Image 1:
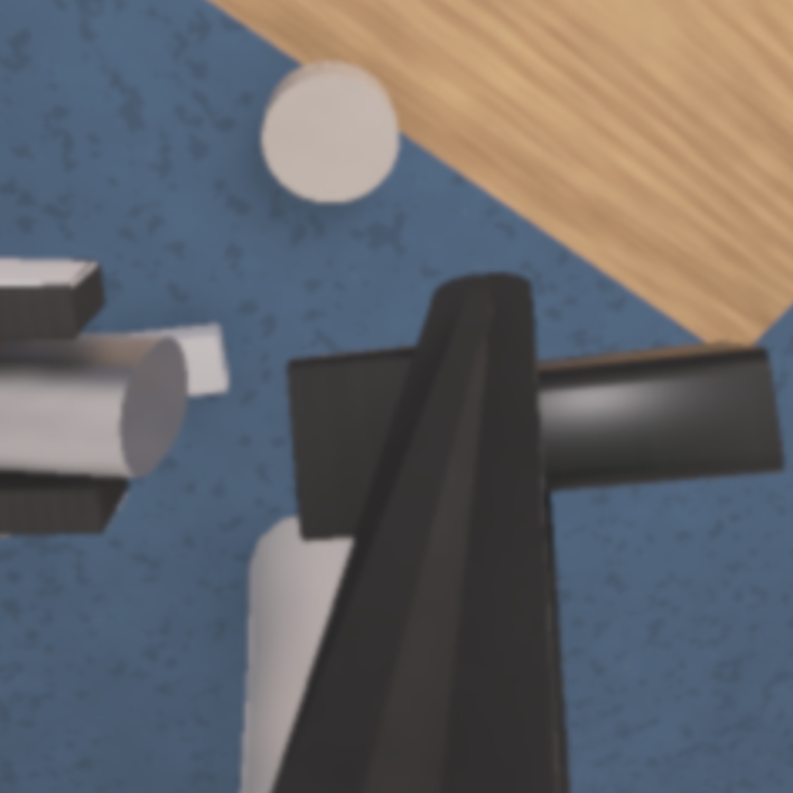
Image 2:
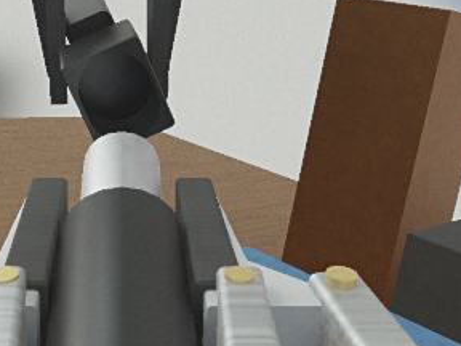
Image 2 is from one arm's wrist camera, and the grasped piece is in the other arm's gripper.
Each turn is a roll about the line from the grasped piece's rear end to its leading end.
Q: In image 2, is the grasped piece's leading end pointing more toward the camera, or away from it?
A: toward
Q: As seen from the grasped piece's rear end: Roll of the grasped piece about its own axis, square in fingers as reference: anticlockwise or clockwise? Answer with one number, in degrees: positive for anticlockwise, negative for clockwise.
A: -22.6
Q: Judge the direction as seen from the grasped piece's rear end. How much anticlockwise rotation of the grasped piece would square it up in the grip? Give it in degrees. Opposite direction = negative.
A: 22.6
